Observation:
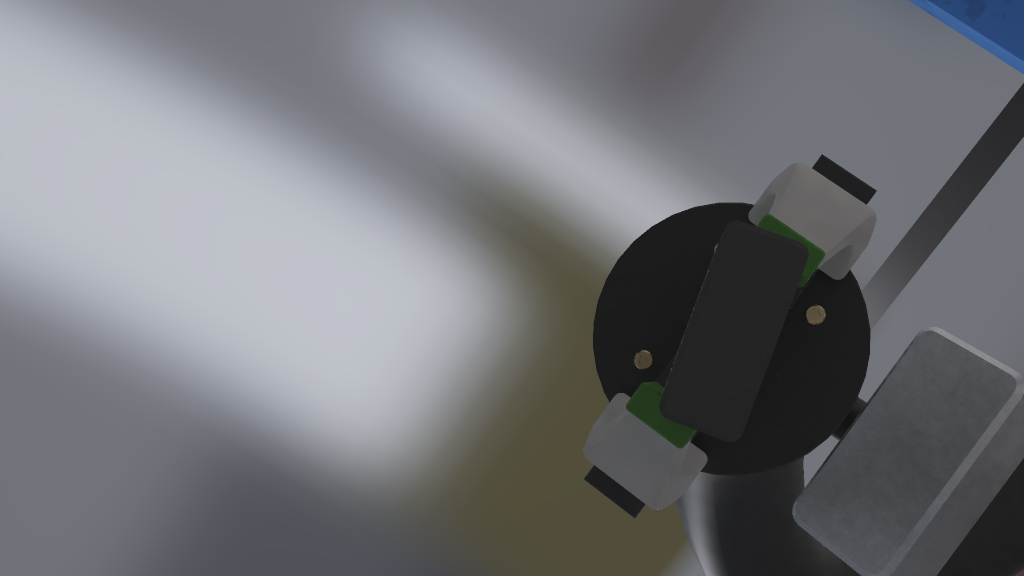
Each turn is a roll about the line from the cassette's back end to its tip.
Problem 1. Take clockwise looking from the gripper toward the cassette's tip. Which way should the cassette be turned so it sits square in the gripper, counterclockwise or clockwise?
counterclockwise

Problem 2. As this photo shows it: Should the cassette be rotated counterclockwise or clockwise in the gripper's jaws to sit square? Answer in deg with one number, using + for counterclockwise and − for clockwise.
-15.6

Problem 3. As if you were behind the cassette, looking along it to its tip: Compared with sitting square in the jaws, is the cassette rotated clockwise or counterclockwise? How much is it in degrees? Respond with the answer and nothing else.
clockwise, 15.6°

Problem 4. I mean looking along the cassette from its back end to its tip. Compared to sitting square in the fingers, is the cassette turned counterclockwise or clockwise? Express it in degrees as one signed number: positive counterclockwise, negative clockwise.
-15.6
